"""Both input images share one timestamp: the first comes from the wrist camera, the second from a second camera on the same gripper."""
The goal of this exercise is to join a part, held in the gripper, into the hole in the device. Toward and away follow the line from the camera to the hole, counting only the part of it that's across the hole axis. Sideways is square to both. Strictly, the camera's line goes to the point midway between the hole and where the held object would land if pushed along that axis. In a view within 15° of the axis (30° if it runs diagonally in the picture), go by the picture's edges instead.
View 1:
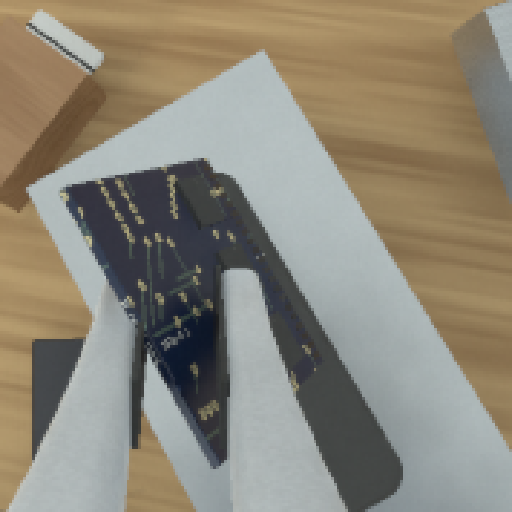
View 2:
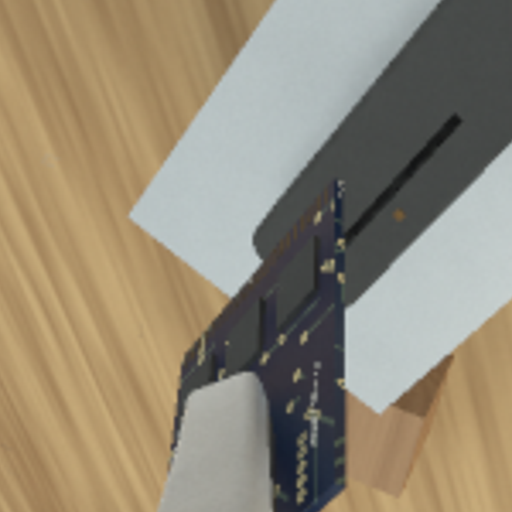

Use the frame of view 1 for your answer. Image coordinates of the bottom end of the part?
(261, 259)

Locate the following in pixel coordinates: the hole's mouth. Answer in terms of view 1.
(237, 306)

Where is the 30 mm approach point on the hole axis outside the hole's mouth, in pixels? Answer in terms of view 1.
(221, 295)

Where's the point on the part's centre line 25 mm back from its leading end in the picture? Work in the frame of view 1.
(214, 284)

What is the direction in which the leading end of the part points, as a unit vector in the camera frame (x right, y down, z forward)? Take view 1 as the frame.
[0.37, -0.08, 0.93]

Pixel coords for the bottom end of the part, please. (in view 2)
(257, 275)

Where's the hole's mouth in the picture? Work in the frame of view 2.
(382, 200)

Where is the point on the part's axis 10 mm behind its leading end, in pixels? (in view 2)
(254, 320)

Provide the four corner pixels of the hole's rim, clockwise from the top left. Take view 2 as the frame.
(454, 112), (463, 120), (320, 276), (312, 269)

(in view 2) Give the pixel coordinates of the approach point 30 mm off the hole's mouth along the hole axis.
(319, 299)

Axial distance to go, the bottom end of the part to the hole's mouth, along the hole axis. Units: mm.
32.6 mm

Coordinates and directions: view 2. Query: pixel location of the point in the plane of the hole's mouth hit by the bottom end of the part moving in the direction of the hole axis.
(332, 170)

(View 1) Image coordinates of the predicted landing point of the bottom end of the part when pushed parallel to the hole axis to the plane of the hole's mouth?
(272, 276)

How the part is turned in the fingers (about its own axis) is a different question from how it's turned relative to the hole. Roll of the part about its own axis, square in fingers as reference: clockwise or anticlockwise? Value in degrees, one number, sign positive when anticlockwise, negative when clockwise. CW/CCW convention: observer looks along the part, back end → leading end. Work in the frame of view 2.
33.2

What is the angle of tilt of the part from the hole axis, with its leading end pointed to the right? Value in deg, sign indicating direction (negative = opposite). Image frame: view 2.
-20.8

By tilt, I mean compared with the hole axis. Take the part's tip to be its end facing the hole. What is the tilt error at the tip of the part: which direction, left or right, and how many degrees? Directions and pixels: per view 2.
Left, 20.8°

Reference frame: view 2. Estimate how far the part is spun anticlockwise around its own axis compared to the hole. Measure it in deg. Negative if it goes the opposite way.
-1.4

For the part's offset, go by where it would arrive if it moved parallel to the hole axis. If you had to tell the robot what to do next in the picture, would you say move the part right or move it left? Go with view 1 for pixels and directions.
I'd say move it left.
